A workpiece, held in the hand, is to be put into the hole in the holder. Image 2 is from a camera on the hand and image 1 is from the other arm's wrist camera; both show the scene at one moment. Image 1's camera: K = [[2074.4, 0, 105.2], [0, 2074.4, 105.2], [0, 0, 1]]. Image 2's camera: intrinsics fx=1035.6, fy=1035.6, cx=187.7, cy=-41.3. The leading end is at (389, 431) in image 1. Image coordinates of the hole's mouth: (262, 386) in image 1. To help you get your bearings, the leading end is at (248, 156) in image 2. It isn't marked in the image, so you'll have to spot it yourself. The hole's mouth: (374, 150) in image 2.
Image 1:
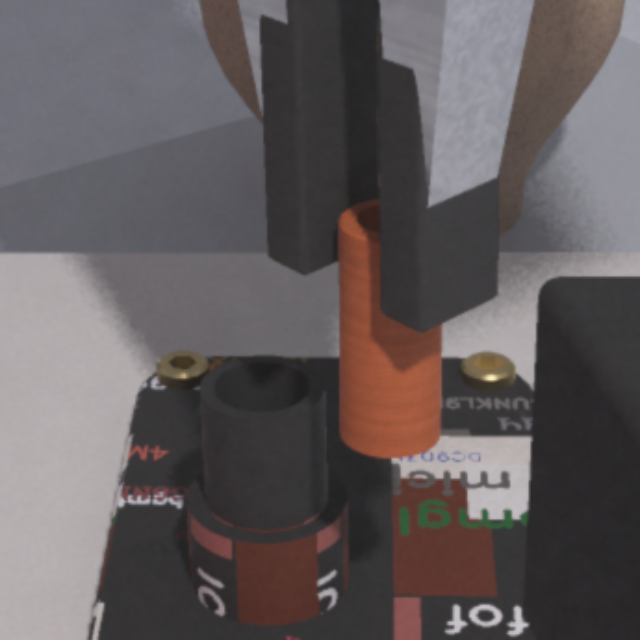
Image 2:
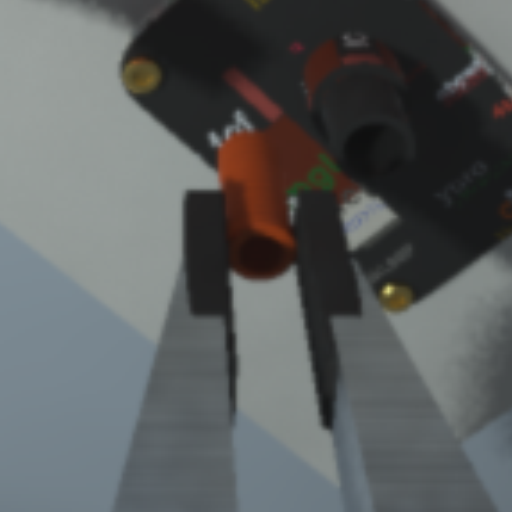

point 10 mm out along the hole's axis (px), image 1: (258, 299)
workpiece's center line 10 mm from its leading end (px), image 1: (390, 337)
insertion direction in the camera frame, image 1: [0.06, 0.92, 0.39]
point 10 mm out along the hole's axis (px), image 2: (387, 188)
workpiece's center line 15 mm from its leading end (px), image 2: (256, 220)
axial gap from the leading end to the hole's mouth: 4 mm
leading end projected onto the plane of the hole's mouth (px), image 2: (247, 142)
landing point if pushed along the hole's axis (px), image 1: (390, 469)

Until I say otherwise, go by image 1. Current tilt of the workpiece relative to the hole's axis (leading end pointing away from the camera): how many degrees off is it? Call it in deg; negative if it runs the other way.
-1

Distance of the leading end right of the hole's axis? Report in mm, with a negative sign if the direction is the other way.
12

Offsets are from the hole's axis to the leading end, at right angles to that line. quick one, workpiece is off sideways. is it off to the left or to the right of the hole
to the right

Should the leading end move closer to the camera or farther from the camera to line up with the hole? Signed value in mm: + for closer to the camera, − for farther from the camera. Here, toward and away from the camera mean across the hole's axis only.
-15

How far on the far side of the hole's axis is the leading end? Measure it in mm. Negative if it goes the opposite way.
-15

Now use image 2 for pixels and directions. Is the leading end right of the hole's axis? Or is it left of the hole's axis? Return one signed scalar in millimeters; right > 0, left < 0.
-19

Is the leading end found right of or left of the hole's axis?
left
